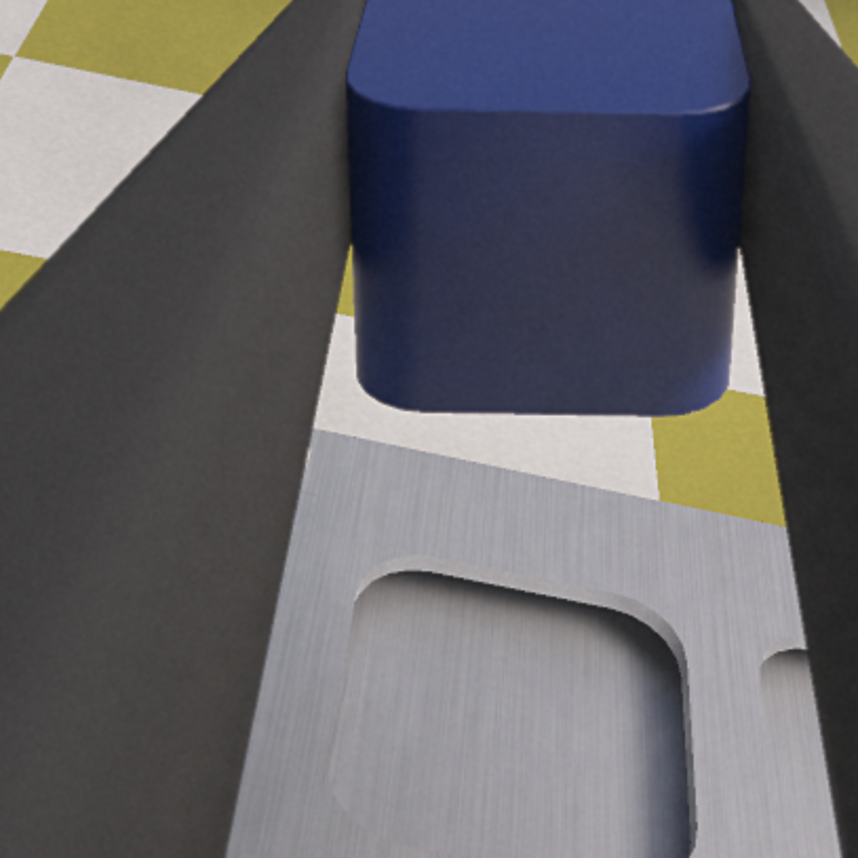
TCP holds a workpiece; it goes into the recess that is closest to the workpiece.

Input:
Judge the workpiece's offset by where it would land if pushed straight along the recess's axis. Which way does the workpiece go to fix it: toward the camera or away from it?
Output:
Toward the camera, 6.4 mm.
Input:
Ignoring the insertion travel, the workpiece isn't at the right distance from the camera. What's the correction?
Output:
Bring it closer to the camera.
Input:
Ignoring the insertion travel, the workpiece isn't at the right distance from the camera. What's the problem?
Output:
It's too far from the camera.
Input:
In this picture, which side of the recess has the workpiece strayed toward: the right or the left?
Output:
It has strayed toward the left.
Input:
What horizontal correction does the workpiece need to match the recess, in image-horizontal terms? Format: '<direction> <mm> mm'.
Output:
right 7.6 mm
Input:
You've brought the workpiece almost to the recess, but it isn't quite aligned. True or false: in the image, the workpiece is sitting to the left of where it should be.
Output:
True
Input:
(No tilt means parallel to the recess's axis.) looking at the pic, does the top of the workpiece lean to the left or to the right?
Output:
left
